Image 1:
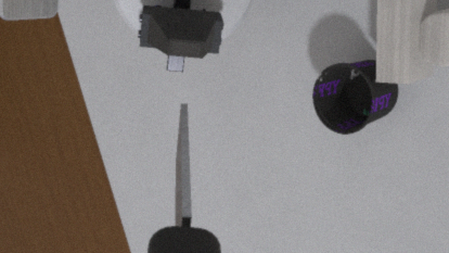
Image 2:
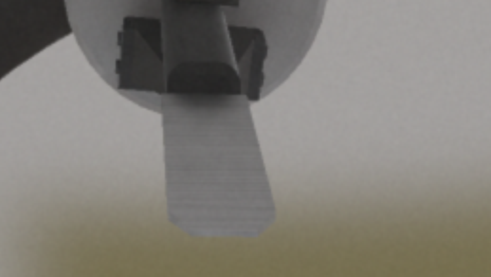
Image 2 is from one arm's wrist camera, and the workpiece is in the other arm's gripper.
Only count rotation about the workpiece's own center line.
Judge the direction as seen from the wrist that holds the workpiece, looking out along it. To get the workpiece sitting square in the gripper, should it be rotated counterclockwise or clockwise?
Counterclockwise
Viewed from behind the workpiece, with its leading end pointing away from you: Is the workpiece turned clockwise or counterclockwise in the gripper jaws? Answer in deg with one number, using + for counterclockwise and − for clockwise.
-4
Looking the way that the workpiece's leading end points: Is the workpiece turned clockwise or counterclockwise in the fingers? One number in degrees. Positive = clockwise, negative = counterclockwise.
4
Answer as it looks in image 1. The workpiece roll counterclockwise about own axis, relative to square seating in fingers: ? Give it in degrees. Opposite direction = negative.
-4
